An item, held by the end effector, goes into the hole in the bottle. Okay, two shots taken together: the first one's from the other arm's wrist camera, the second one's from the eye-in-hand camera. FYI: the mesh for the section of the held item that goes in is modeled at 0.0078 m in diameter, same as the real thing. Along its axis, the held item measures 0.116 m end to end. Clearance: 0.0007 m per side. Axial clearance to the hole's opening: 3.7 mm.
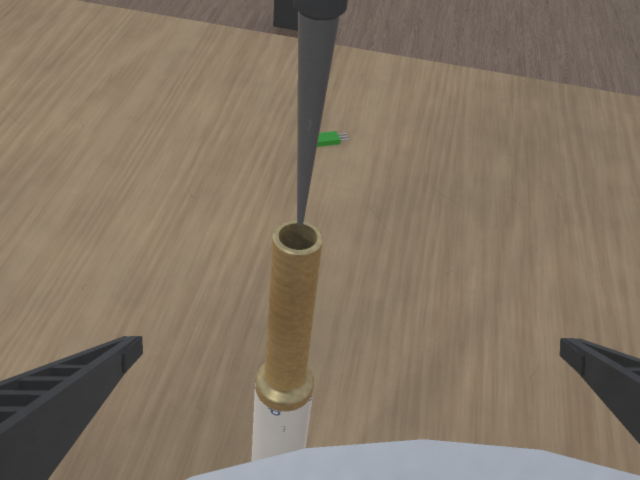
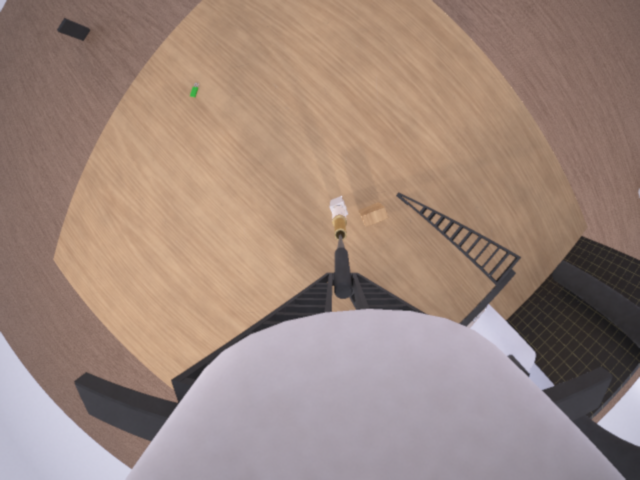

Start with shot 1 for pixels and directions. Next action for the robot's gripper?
It's lined up and straight, so push it straight in.
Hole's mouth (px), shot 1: x=298, y=236
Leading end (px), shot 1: x=300, y=223
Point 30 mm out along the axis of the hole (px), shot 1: x=307, y=130
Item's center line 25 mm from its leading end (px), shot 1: x=308, y=134
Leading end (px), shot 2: x=340, y=235
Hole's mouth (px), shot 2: x=340, y=234
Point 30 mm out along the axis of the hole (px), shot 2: x=341, y=243
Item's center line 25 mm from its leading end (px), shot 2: x=340, y=242
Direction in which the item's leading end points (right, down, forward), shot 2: [0.02, -0.25, 0.97]
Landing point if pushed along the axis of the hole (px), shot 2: x=340, y=234
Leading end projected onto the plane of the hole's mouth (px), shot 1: x=299, y=234
